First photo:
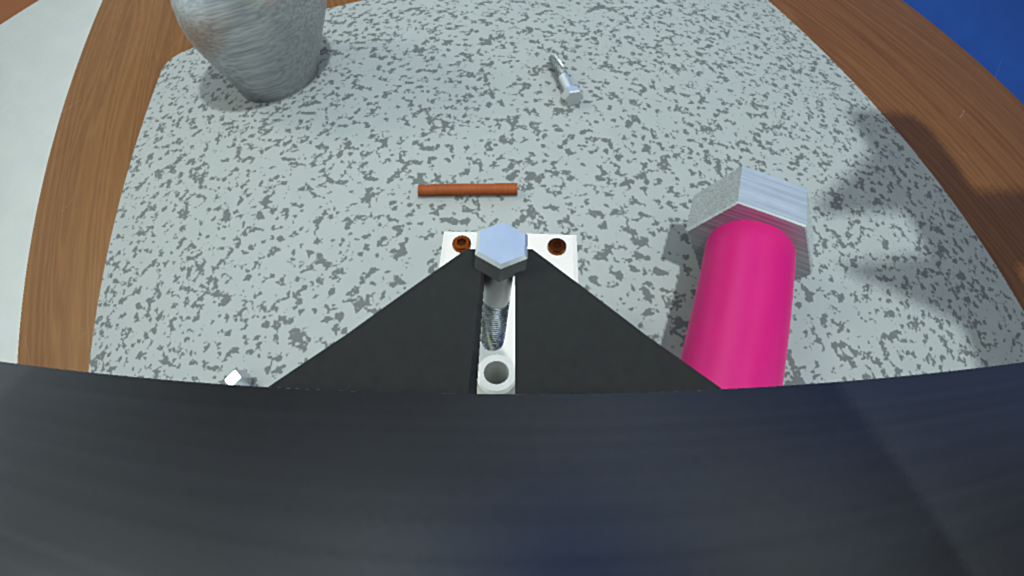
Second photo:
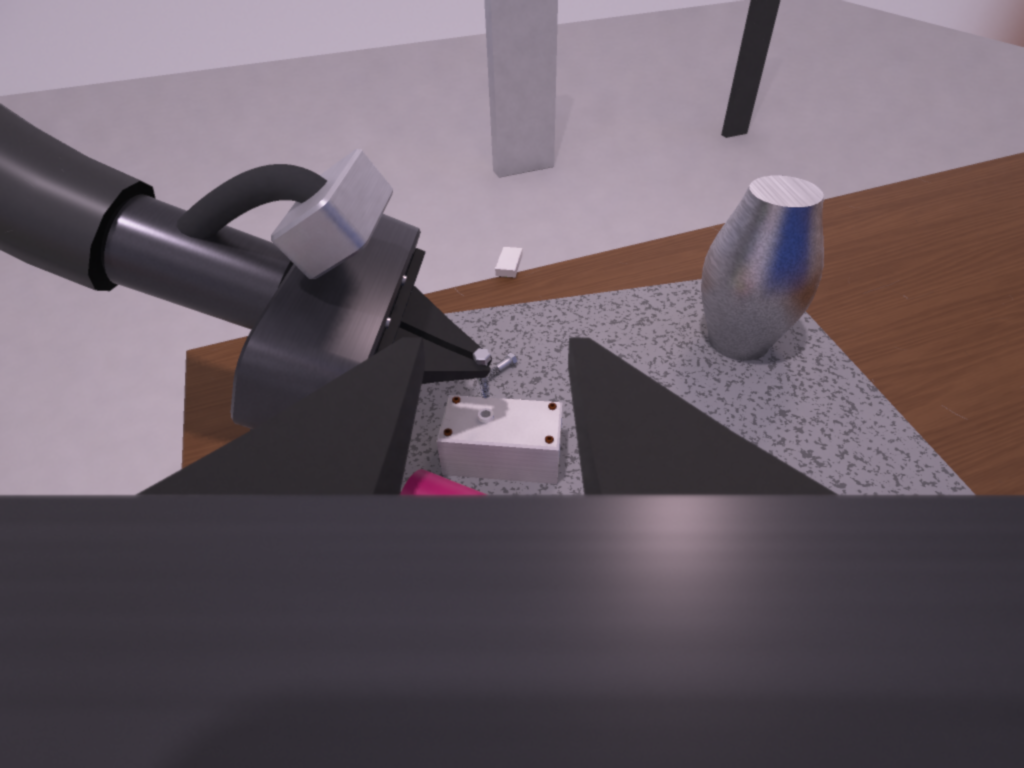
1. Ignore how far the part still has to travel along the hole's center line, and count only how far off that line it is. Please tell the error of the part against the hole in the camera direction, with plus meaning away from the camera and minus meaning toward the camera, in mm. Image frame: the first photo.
+0.9 mm
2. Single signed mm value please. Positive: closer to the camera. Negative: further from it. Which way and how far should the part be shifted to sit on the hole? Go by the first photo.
0.9
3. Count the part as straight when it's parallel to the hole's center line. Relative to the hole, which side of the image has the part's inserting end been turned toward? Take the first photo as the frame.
Left
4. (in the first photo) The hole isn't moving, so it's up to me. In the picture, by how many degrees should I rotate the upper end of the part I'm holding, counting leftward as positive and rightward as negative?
5°
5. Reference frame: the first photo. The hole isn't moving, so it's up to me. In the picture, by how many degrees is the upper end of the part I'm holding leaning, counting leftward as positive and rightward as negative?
-5°
